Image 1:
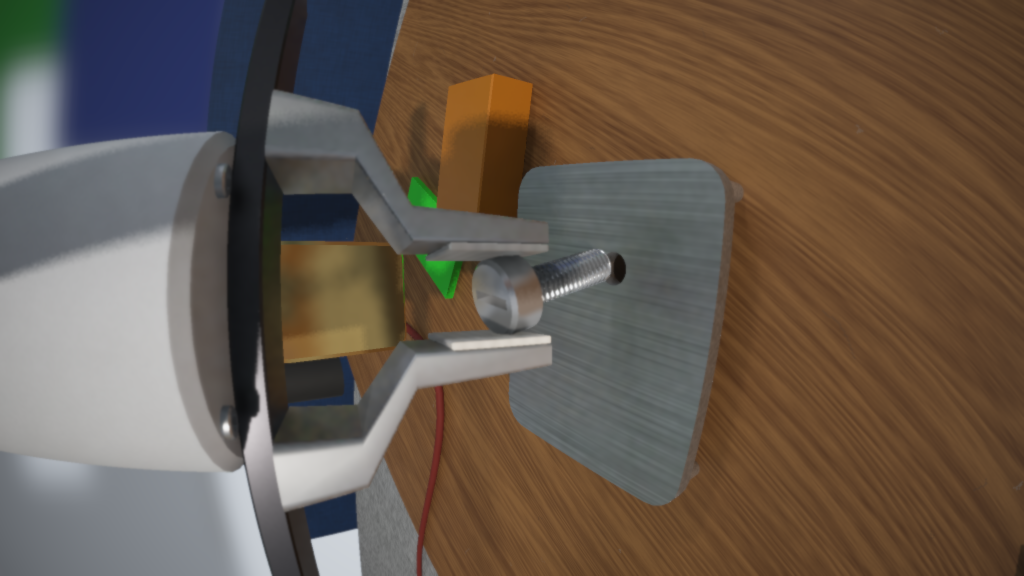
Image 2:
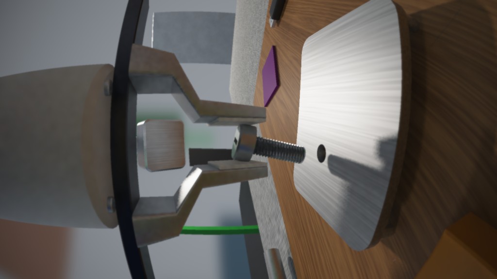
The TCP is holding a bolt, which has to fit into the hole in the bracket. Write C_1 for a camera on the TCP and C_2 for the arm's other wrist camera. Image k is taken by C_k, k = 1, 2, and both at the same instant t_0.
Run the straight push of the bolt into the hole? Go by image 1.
Not yet. Tilt the bolt's back end 11° toward the top of the picture, pivoting on its tip. Move the bolt 1.0 mm toward the bottom of the picture and 2.9 mm to the far side. Then push it straight in.
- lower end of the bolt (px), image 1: x=599, y=264
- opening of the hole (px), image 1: x=613, y=268
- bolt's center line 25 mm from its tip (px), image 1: x=511, y=293
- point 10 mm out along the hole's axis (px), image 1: x=585, y=270
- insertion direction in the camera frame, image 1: [0.81, -0.06, 0.58]
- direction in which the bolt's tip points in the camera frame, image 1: [0.81, -0.25, 0.54]
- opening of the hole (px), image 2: x=321, y=153
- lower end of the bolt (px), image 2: x=301, y=155
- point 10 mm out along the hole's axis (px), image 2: x=301, y=153
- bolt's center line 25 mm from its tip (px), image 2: x=247, y=143
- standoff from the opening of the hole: 8.3 mm
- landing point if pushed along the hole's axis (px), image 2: x=318, y=155
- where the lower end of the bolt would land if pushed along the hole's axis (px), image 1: x=621, y=264
